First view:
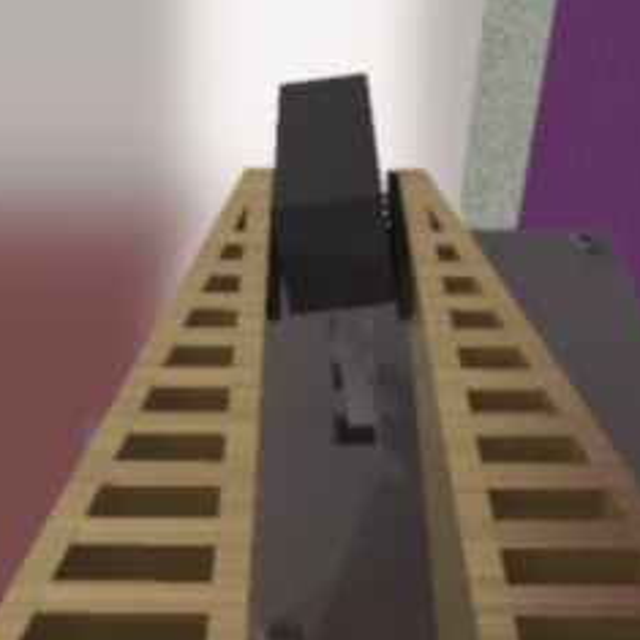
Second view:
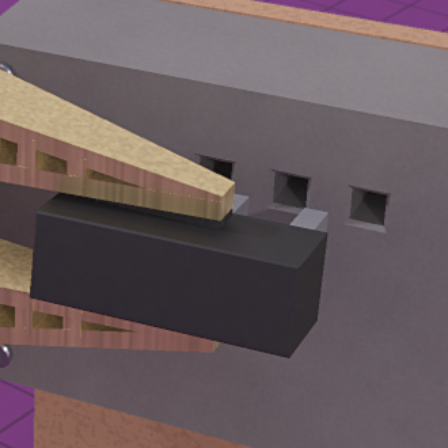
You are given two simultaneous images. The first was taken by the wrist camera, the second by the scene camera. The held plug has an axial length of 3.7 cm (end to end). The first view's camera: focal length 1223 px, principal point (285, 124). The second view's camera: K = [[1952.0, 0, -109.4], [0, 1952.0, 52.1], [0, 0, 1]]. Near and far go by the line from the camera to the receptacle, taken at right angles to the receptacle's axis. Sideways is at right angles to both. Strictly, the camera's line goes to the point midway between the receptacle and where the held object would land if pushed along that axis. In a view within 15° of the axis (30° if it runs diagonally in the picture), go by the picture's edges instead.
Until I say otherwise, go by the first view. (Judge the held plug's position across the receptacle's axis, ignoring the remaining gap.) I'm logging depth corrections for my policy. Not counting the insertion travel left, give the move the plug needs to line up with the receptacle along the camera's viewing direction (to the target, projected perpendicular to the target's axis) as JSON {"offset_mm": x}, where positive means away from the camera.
{"offset_mm": 5.8}

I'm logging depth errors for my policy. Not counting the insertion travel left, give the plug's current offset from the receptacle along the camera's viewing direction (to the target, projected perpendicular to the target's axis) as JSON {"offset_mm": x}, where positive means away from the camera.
{"offset_mm": -5.8}

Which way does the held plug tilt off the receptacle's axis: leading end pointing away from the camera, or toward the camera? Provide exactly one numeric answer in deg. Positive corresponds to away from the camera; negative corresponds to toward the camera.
-1.3

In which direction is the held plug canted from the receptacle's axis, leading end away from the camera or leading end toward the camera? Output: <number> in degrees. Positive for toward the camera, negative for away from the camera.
1.3

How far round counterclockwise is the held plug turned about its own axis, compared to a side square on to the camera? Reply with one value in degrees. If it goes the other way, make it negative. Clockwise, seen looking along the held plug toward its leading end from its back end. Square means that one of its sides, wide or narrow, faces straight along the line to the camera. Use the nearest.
-3.0
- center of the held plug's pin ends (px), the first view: (359, 362)
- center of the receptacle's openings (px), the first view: (354, 374)
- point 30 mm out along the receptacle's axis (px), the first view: (359, 201)
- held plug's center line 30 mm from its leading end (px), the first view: (331, 177)
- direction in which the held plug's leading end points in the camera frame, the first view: [0.15, 0.89, 0.42]
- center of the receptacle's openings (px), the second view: (288, 192)
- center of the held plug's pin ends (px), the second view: (236, 205)
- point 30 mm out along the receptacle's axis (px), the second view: (223, 280)
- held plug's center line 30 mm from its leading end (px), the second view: (174, 267)
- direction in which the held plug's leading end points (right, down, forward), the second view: [0.44, -0.22, 0.87]
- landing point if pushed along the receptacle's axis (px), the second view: (251, 187)
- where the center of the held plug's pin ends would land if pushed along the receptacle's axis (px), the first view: (358, 400)

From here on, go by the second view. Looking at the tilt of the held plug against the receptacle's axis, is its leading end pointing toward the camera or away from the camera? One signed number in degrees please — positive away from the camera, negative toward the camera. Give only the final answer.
8.3

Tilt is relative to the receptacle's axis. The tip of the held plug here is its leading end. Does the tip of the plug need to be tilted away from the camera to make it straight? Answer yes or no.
no
